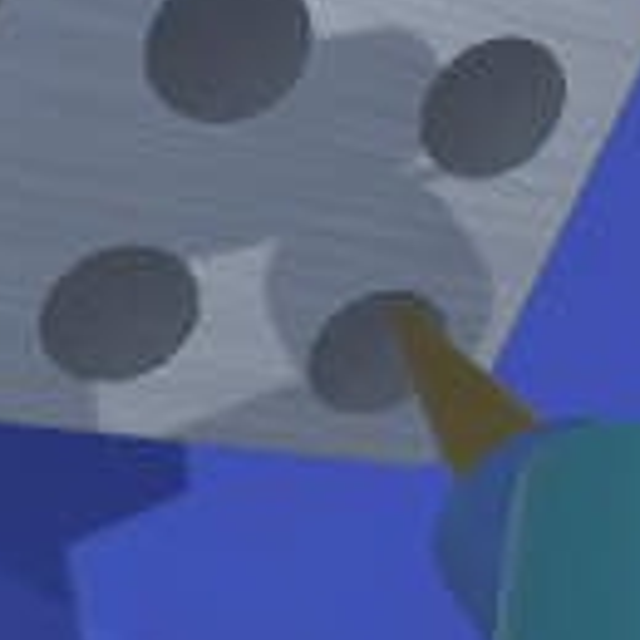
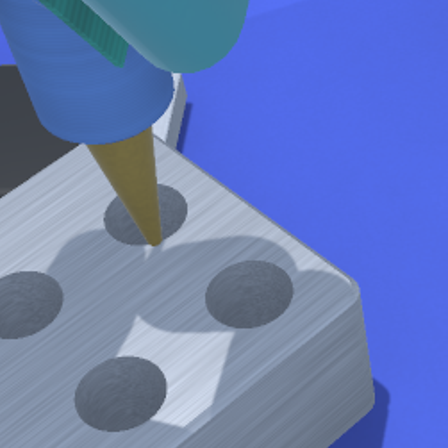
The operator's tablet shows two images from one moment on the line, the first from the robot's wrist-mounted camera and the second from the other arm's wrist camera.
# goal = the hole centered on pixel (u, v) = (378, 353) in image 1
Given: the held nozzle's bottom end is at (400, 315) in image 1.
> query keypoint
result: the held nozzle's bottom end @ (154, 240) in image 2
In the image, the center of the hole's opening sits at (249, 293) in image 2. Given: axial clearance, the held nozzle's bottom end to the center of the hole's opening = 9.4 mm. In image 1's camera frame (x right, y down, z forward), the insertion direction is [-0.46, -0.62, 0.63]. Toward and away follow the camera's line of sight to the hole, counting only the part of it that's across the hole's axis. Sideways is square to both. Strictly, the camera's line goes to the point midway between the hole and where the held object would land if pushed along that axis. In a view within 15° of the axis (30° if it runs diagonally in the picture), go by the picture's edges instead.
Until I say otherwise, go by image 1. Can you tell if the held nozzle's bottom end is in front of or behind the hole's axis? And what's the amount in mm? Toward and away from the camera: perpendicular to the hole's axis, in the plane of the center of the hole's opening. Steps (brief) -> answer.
Image 1: tip at (400, 315), hole at (378, 353)
Image 2: tip at (154, 240), hole at (249, 293)
Let g be the gap along the axis, d the offset away from image 1's camera, and s the offset to the right in image 1
s ≈ 3.0 mm
In image 1 it looks -1.4 mm out along the axis: 0.68 g + 0.73 d - 0.01 s = -1.4
In image 2 it looks -10.2 mm across the axis (right is positive): 0.99 d + 0.13 s = -10.2
Solving: g = 9.5 mm, d = -10.7 mm
=> 10.7 mm in front
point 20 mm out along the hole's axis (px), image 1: (483, 505)
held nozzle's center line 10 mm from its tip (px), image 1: (456, 393)
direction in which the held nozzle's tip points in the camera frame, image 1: [-0.46, -0.62, 0.63]
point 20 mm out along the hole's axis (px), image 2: (221, 187)
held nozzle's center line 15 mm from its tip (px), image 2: (125, 154)
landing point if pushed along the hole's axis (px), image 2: (171, 288)
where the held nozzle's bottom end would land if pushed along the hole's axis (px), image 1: (351, 247)
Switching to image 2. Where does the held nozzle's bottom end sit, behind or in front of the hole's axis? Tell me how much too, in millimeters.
4.8 mm behind
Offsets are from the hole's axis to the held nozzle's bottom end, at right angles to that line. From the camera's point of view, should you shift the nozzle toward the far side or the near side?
The near side
